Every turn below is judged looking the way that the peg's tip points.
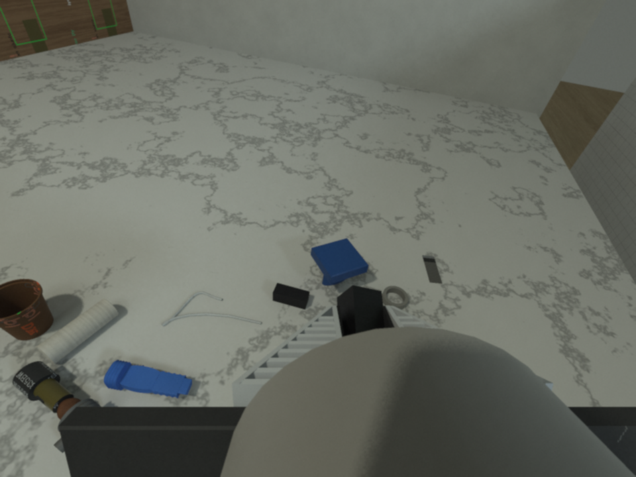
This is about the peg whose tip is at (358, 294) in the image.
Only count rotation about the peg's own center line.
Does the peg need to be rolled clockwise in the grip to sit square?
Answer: no

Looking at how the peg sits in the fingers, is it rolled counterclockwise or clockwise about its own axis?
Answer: clockwise

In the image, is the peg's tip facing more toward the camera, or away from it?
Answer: away
